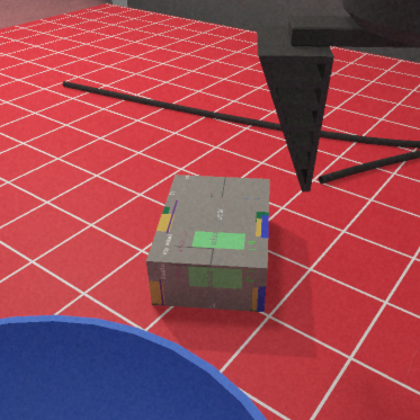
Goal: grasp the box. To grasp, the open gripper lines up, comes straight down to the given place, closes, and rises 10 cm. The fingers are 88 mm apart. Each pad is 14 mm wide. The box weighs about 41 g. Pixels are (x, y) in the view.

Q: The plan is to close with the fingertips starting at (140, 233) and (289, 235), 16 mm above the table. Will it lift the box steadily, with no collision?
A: Yes
